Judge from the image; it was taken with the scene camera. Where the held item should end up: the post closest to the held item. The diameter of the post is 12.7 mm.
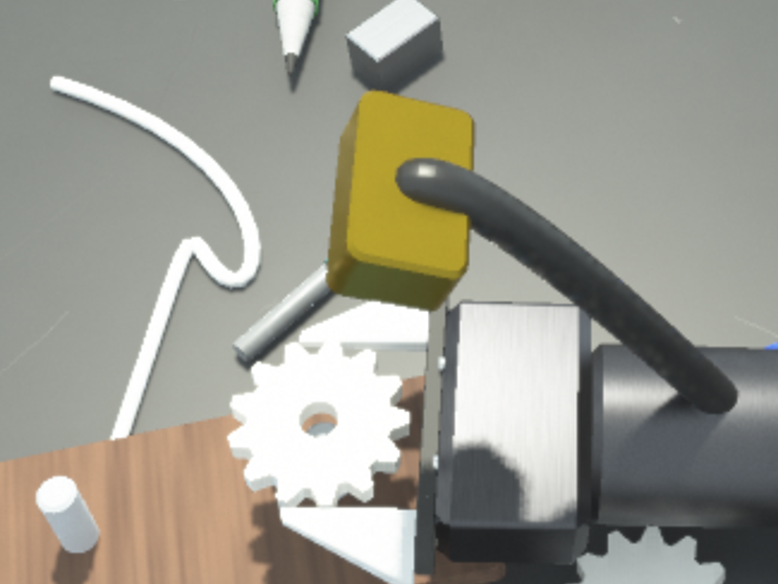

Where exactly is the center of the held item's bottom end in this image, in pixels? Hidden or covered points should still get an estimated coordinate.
x=320, y=431

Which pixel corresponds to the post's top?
x=322, y=436

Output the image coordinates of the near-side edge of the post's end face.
x=325, y=449

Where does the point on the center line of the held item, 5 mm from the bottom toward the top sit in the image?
x=319, y=424

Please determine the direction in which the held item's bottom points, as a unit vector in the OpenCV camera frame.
[-0.06, 0.56, 0.83]

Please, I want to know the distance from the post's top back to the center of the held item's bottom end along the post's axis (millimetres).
4 mm

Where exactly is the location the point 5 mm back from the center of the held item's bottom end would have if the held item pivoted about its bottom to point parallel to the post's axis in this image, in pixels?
x=318, y=423

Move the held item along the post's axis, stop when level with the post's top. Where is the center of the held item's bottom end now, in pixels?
x=322, y=437

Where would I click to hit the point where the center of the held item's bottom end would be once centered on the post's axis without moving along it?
x=320, y=431

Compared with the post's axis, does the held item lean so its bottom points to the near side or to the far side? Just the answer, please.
far side

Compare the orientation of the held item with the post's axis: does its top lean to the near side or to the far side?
near side
